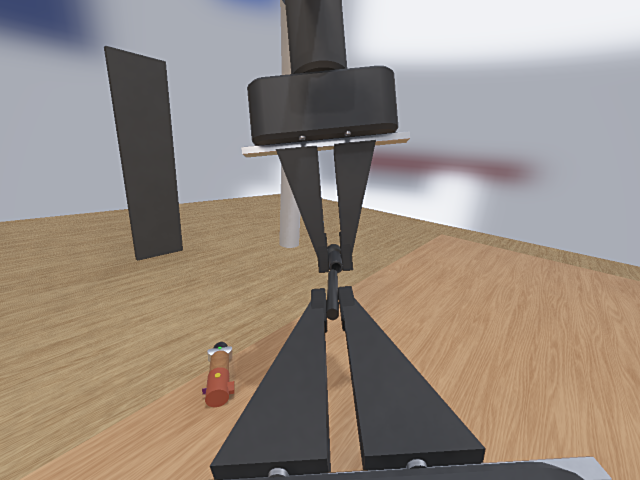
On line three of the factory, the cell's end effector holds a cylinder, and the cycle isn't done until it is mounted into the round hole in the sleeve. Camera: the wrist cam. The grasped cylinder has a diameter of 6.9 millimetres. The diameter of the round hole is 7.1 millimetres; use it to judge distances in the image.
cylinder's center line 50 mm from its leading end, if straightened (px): (336, 308)
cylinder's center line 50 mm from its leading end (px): (332, 309)
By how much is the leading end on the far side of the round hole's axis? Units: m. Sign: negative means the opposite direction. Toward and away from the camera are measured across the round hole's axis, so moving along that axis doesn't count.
0.0022
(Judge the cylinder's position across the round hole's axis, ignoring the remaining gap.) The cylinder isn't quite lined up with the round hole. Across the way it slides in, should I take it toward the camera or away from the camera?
toward
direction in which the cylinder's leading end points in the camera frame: [0.05, -0.26, 0.96]
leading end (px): (332, 274)
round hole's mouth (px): (336, 267)
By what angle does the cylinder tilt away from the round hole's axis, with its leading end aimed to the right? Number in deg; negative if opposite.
2
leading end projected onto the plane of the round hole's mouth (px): (332, 270)
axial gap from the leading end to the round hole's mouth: 0.0066 m
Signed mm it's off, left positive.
3.0 mm
